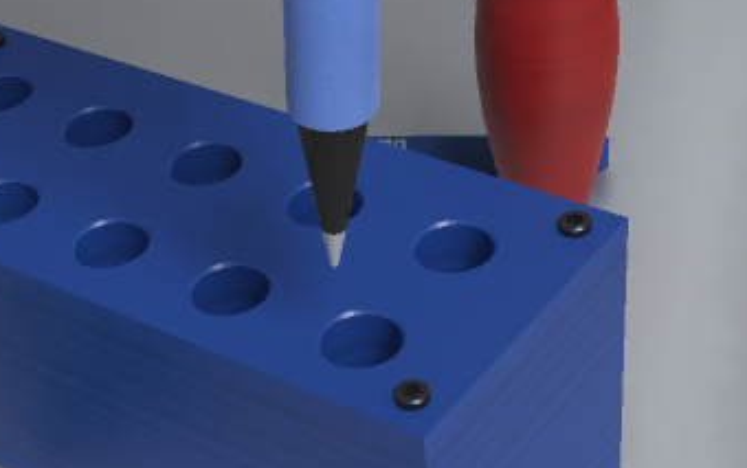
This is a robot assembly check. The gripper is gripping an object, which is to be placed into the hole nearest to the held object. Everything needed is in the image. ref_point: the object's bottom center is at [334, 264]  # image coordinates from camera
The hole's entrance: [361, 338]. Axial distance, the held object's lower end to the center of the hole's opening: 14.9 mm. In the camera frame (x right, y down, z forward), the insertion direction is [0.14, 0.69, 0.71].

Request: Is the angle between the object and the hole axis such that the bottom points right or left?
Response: Left
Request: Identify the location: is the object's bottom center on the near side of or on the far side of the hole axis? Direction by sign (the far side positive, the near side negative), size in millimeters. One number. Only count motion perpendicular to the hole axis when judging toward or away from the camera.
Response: -2
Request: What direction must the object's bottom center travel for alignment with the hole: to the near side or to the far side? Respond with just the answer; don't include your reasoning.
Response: Far side
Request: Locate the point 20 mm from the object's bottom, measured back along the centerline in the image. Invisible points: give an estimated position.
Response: [332, 133]
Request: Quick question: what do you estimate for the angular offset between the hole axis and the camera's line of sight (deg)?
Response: 50.0
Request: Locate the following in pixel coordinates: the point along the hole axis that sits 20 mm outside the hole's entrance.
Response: [347, 219]
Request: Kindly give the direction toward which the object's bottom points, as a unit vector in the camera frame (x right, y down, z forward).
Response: [0.06, 0.68, 0.73]
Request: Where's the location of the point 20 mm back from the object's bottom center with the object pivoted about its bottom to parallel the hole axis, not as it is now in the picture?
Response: [318, 132]
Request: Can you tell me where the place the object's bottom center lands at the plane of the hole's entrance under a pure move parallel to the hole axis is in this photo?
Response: [345, 351]
